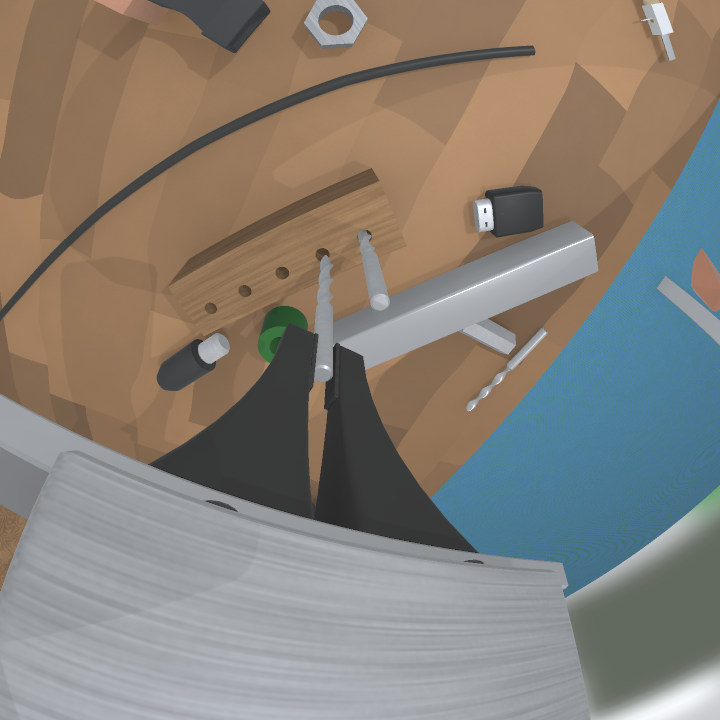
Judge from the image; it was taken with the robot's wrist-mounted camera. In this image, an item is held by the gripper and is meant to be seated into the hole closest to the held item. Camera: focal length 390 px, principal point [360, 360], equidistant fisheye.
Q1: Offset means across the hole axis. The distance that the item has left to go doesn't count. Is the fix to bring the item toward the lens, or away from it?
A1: Toward the lens, 2.1 mm.
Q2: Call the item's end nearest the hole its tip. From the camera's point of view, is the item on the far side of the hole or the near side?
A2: The far side
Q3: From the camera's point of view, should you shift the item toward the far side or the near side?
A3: The near side
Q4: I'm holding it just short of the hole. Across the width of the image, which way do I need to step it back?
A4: To the left.
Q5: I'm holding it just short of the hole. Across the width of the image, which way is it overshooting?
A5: To the right.
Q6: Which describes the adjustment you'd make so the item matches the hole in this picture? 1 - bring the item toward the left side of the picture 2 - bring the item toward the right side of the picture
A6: 1
